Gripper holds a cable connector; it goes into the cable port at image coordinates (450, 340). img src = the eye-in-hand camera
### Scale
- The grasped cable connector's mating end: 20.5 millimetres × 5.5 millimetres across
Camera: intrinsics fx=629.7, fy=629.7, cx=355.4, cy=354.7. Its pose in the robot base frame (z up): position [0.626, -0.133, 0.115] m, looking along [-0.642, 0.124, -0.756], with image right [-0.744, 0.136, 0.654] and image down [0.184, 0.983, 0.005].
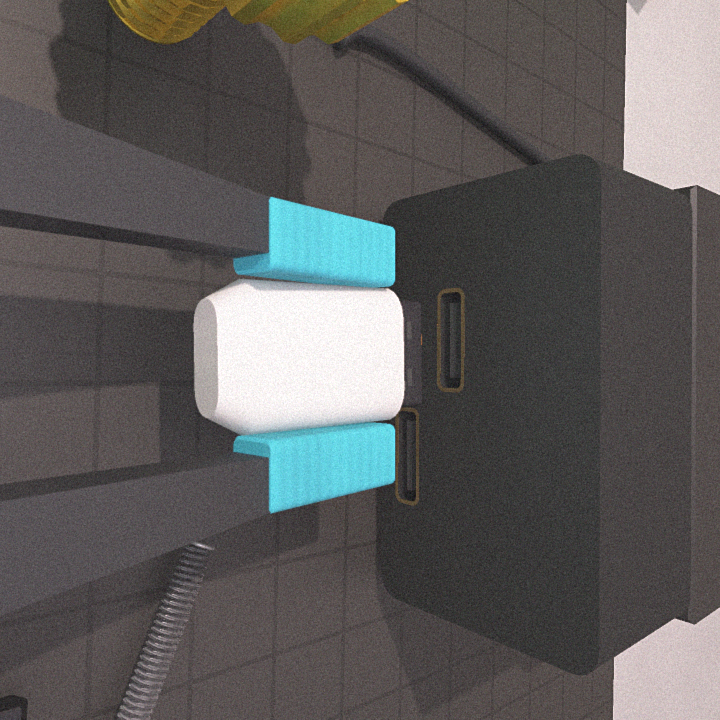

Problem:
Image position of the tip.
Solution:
(412, 353)

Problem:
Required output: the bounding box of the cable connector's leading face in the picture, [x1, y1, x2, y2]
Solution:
[402, 300, 422, 406]

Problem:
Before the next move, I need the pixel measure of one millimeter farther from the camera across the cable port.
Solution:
3.5

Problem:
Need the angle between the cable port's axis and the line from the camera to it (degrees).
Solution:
41°

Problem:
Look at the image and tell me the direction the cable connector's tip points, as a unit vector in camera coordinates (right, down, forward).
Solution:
[0.78, -0.02, 0.63]

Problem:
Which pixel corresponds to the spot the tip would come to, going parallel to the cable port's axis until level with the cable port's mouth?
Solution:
(465, 353)

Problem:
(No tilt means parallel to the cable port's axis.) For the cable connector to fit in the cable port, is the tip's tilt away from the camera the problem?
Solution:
No

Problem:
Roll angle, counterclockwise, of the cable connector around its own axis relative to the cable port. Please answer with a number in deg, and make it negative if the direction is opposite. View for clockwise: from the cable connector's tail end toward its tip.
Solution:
0

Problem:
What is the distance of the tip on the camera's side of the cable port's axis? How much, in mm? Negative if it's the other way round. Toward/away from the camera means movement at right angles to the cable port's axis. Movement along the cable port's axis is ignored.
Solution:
4

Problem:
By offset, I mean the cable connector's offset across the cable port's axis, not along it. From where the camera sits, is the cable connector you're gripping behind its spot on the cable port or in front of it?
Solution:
In front

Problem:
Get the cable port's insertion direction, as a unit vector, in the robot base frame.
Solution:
[-0.98, 0.18, 0.00]

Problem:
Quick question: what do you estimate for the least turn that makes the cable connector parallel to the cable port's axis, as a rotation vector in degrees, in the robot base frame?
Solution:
[0, -2, -1]

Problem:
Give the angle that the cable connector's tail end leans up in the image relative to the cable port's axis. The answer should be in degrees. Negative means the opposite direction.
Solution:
-1

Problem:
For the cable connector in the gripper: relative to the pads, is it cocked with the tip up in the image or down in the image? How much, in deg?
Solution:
Up, 1°

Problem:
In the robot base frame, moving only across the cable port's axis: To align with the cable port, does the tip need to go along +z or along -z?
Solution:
-z
